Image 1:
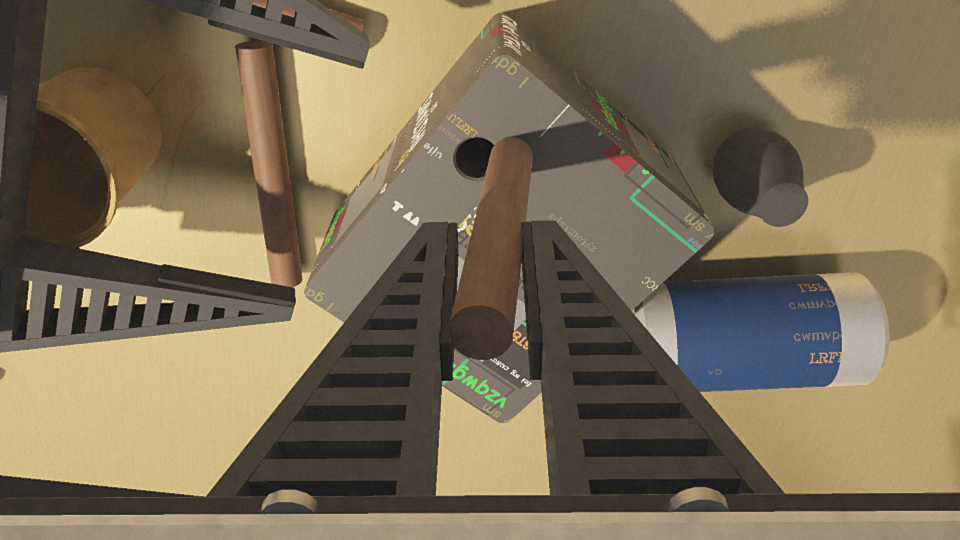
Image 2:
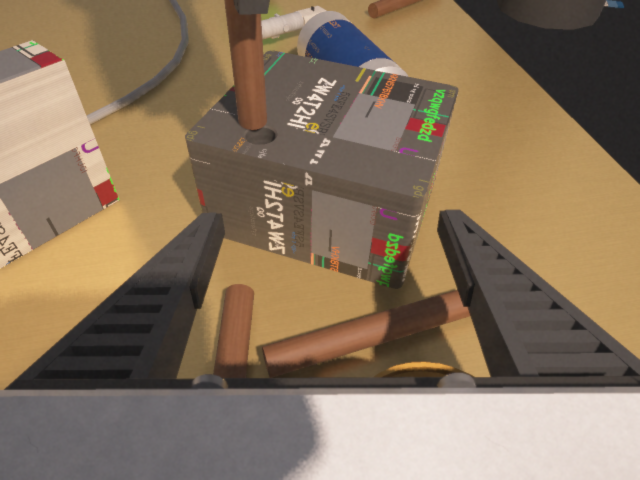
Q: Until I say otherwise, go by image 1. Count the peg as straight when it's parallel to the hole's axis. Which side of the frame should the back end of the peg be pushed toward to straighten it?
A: Right
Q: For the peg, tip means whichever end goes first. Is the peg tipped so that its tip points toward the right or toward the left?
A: Its tip points toward the right.
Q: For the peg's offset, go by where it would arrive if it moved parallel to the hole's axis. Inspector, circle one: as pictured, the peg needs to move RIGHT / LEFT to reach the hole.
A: Left
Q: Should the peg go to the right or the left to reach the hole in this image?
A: The left
